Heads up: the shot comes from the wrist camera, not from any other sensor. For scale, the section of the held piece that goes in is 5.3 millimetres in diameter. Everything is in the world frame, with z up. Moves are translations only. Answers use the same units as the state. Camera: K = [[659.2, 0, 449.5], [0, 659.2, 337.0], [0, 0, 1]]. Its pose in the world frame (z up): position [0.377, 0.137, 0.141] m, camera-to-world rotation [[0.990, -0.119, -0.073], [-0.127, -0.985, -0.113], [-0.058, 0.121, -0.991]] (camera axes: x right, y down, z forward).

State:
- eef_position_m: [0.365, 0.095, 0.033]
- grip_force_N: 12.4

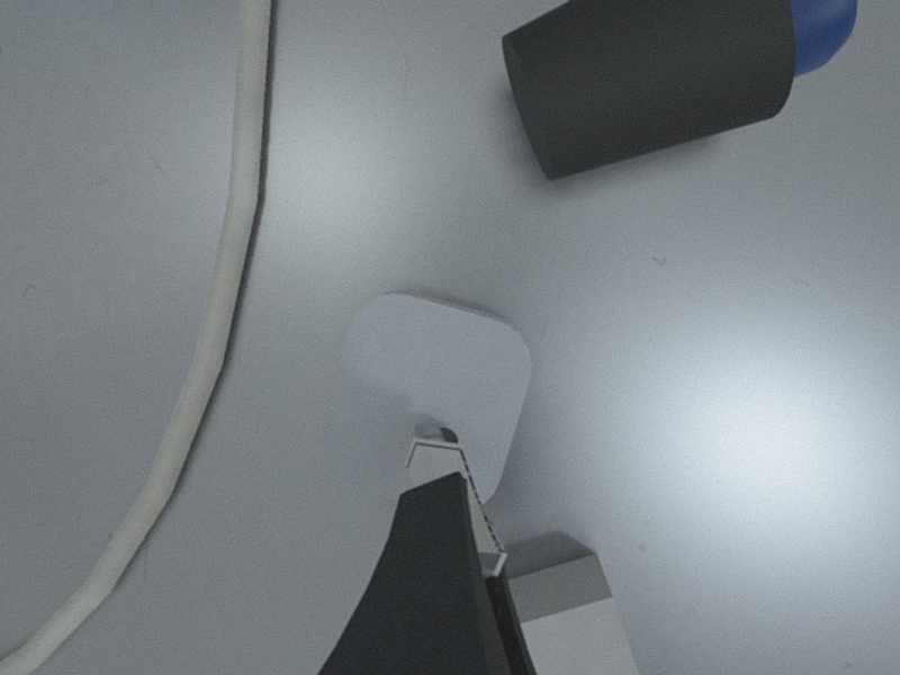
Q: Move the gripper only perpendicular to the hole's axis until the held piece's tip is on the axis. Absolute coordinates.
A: [0.368, 0.092, 0.033]

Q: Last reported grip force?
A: 12.4 N

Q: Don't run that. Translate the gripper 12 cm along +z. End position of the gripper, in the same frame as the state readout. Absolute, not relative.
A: [0.365, 0.095, 0.153]
